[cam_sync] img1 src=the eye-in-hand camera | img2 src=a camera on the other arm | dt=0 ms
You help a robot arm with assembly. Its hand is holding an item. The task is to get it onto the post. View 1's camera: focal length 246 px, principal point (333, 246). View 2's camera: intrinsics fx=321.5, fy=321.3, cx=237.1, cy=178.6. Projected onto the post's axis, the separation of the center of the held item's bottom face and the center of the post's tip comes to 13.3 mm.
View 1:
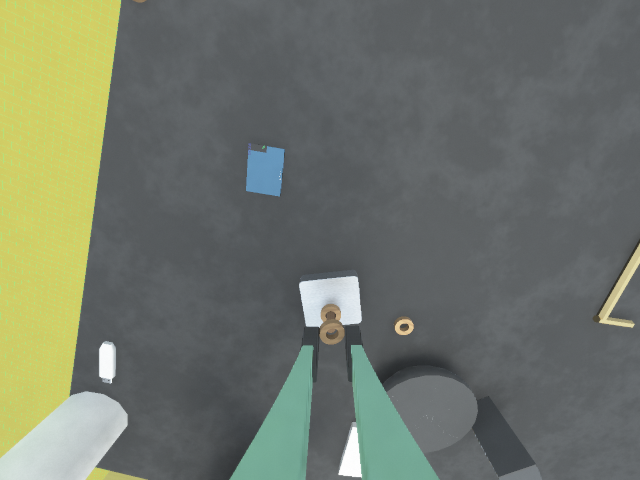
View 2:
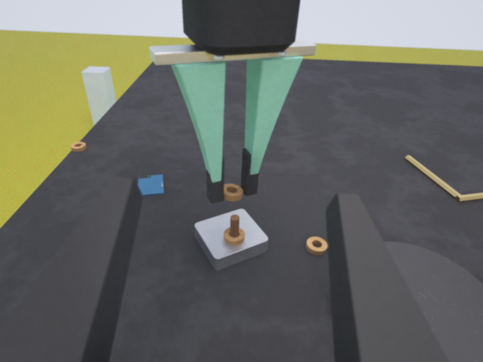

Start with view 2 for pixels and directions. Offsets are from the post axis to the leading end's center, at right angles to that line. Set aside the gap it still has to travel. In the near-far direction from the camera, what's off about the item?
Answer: It's too far from the camera.

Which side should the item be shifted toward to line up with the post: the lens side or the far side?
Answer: the lens side

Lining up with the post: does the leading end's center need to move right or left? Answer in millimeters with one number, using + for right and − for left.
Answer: 3

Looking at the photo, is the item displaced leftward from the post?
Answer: Yes

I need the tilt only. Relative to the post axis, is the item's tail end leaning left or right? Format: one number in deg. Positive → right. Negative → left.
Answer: 7
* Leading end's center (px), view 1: (331, 329)
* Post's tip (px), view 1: (330, 328)
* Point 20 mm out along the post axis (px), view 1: (331, 348)
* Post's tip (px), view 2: (234, 217)
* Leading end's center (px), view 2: (231, 195)
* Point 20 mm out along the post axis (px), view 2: (235, 195)
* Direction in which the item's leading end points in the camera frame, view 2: [-0.16, 0.84, 0.52]
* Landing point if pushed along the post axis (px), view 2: (230, 209)
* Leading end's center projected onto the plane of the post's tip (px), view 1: (331, 317)
